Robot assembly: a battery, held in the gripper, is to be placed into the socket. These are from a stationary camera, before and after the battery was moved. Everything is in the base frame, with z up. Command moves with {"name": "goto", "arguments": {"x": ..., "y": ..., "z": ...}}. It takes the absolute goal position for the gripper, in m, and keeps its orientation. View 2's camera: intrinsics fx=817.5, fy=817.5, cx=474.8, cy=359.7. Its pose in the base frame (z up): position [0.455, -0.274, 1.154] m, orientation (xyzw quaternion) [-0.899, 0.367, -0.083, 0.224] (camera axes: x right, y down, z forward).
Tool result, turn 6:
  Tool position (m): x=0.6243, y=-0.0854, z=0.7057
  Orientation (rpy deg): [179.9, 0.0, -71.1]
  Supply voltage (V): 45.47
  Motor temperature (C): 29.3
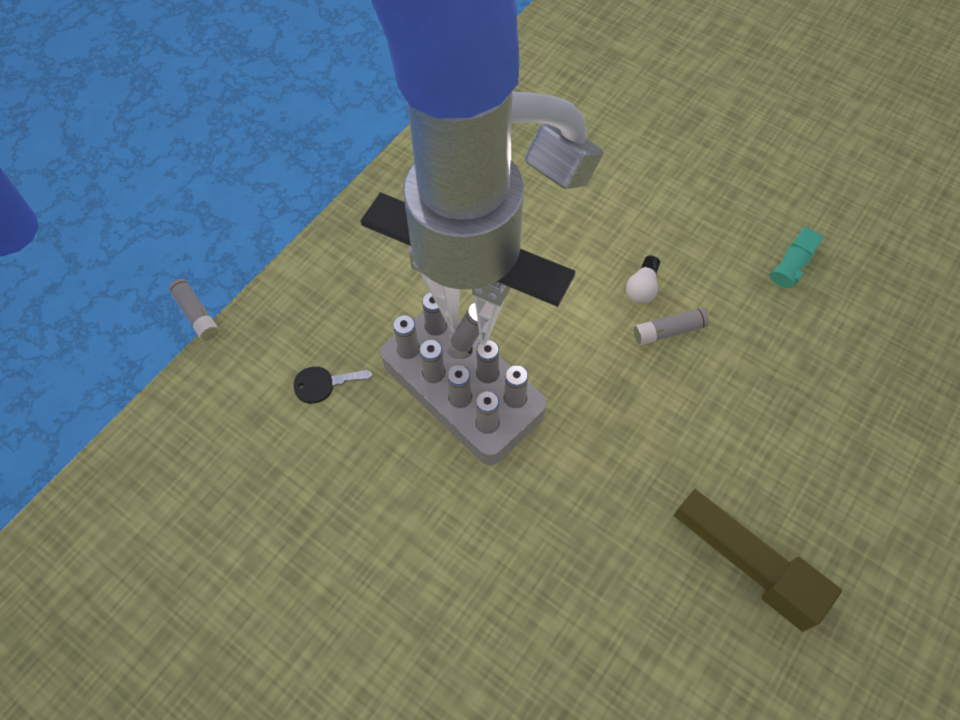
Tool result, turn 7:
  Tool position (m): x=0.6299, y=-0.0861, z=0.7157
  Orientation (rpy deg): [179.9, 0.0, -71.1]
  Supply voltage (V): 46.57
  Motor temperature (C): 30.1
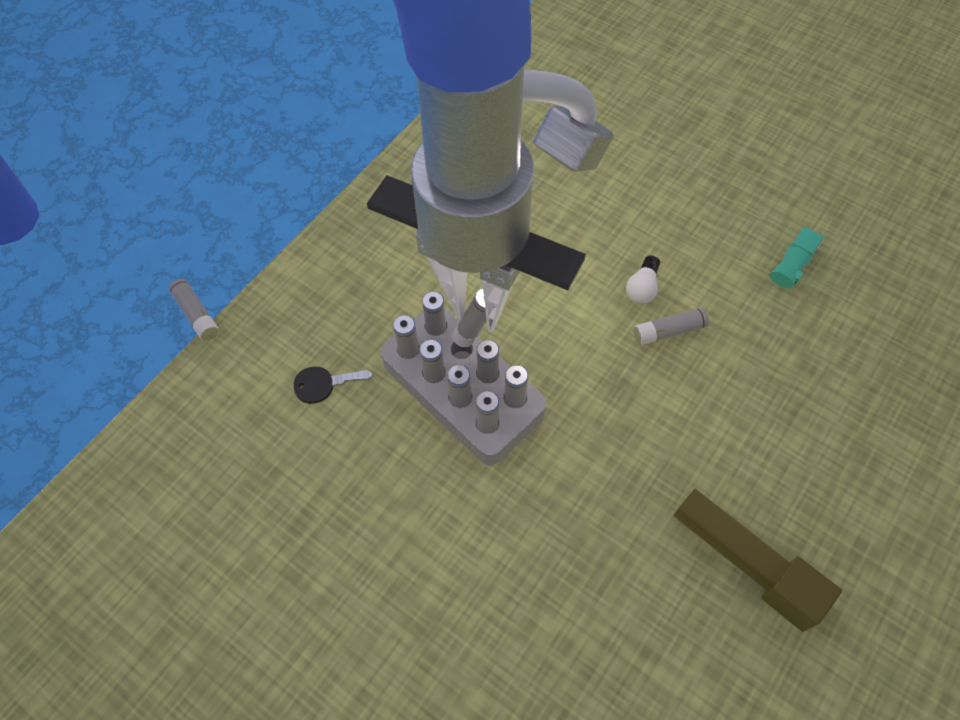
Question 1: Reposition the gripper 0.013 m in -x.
{"name": "goto", "arguments": {"x": 0.6169, "y": -0.0861, "z": 0.7157}}
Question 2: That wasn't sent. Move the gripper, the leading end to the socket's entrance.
{"name": "goto", "arguments": {"x": 0.6318, "y": -0.0816, "z": 0.6922}}
